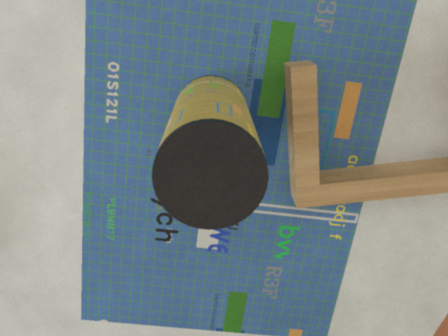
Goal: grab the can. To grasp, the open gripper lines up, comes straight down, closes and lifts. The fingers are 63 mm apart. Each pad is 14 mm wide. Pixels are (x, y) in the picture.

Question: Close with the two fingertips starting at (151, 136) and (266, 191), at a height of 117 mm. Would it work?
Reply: Yes.
